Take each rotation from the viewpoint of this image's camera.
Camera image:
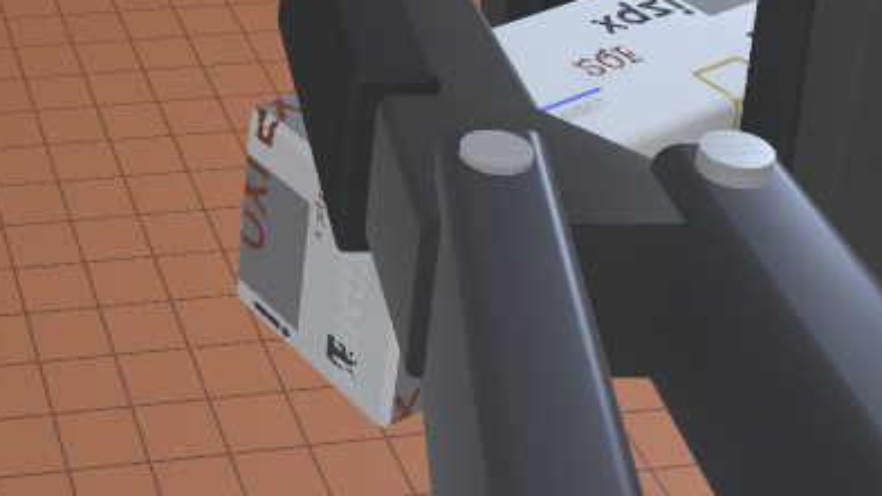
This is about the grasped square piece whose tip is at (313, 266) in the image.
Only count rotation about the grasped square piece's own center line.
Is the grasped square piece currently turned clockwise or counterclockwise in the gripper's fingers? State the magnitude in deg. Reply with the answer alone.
Clockwise, 16.6 deg

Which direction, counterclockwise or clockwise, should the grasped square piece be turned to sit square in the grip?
Counterclockwise
